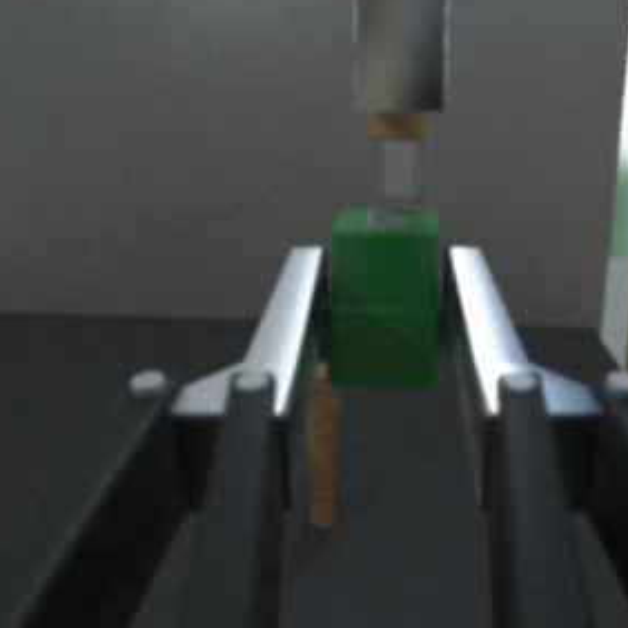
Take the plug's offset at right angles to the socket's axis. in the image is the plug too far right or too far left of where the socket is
too far right

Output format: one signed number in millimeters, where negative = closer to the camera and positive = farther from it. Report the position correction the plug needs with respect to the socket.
-10.3

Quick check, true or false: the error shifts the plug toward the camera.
False

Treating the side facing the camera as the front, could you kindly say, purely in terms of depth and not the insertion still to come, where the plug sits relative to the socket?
Behind it
